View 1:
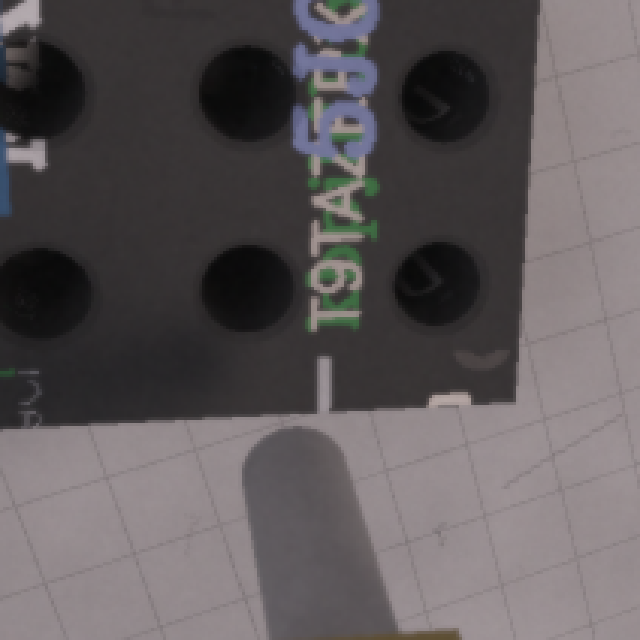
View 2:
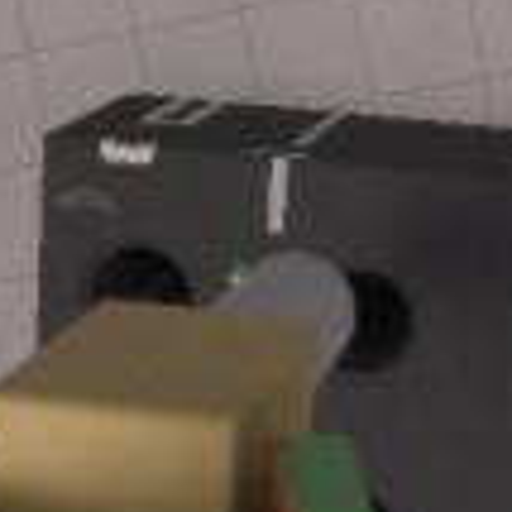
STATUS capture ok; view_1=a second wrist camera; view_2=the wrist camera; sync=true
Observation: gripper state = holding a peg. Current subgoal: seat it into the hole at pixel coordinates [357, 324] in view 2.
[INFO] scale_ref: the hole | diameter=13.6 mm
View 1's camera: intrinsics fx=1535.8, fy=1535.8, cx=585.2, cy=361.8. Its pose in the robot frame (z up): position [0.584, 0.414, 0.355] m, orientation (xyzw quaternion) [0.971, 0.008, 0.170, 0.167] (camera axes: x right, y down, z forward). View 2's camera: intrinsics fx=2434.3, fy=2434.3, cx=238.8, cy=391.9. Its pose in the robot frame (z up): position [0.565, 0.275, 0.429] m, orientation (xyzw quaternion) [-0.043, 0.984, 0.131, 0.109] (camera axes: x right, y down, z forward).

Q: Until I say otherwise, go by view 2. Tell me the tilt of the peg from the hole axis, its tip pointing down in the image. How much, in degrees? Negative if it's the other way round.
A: 3
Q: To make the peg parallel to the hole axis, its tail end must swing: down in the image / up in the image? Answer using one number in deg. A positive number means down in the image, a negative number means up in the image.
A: 3
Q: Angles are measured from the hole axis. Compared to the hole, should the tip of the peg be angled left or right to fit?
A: Right.
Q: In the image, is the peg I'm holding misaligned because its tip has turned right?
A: No
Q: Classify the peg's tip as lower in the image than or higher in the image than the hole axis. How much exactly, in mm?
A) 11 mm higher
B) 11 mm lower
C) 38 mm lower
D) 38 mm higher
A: A
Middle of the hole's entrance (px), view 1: (249, 291)
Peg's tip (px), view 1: (294, 474)
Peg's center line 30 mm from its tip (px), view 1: (324, 597)
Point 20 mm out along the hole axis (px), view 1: (268, 333)
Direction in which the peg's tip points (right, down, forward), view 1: [-0.27, -0.38, 0.88]
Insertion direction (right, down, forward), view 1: [-0.33, -0.33, 0.89]
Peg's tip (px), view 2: (294, 312)
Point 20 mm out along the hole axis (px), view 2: (327, 361)
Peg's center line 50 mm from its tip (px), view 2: (209, 409)
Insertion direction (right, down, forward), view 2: [0.23, -0.25, 0.94]
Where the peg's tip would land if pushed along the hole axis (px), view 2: (364, 237)
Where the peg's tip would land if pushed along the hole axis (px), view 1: (249, 362)
